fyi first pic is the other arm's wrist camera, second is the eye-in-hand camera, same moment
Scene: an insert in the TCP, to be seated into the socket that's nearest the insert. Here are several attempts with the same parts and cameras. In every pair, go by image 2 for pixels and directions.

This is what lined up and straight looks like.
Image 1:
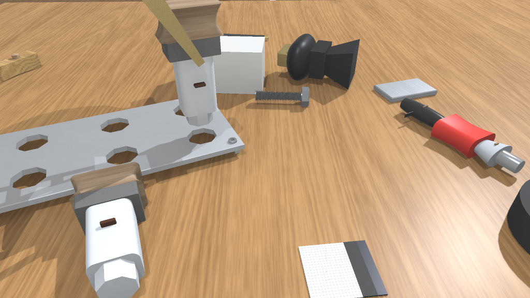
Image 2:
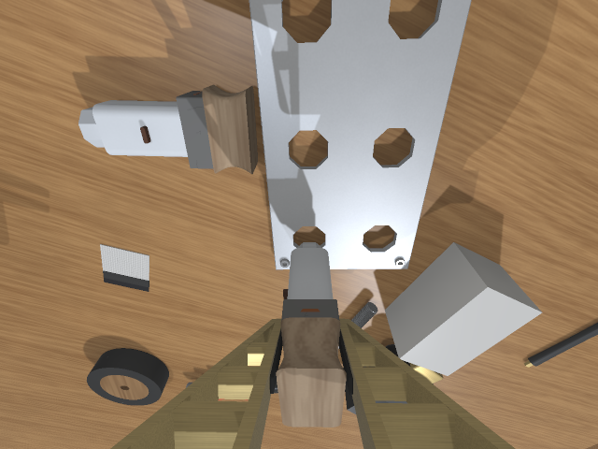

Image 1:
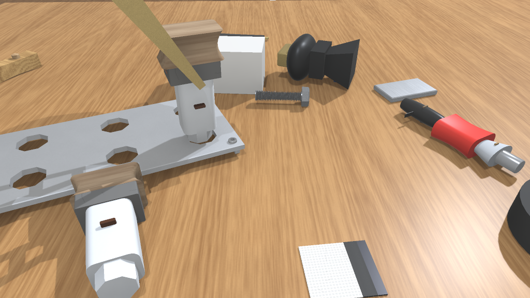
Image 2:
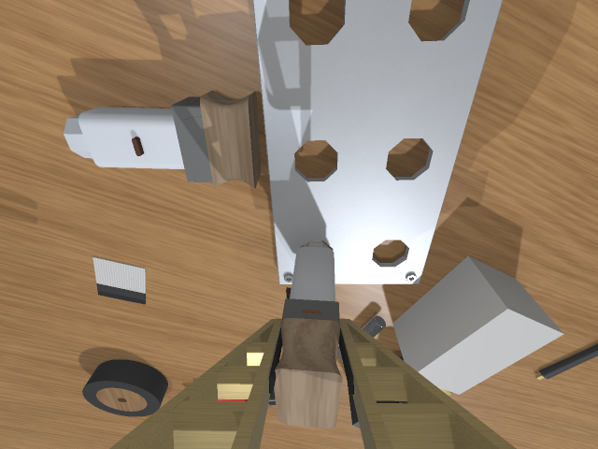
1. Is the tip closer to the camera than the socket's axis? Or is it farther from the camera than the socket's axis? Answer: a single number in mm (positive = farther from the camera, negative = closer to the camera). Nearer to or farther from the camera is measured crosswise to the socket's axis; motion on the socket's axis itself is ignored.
-1.6

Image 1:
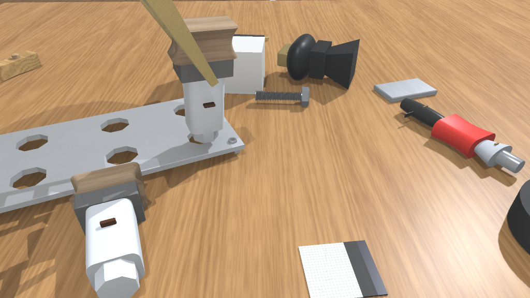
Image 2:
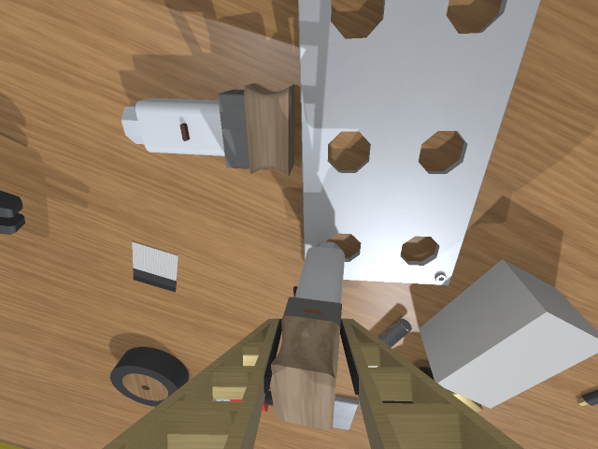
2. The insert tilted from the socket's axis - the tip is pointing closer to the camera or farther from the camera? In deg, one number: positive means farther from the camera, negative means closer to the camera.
-3
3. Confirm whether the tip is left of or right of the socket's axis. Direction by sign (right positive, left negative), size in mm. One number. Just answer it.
-7.4
